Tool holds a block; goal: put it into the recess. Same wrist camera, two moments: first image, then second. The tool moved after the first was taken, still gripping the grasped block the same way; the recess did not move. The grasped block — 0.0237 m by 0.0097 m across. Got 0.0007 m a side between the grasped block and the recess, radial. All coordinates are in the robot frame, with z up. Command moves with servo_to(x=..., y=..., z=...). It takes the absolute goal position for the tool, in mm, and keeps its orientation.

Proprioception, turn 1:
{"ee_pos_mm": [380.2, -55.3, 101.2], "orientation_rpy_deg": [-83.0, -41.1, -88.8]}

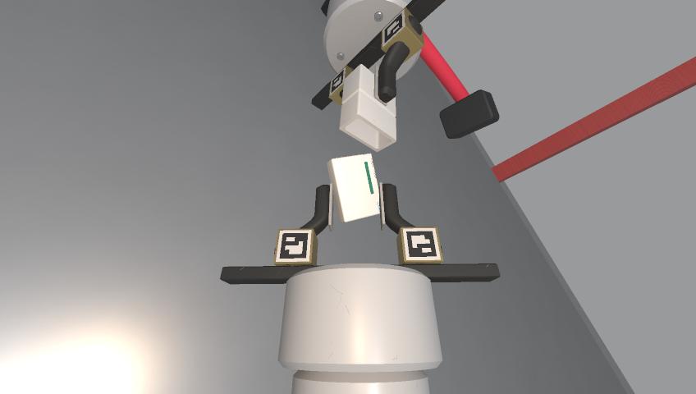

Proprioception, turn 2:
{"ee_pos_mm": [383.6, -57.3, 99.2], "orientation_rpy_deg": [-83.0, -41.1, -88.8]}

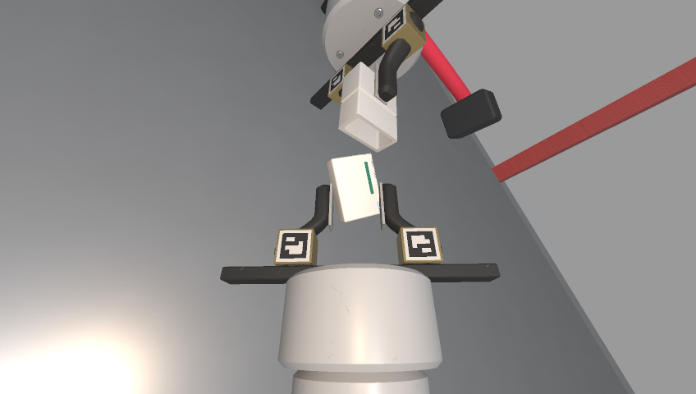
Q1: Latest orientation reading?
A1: [-83.0, -41.1, -88.8]

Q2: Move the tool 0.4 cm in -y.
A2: servo_to(x=383.6, y=-61.3, z=99.2)
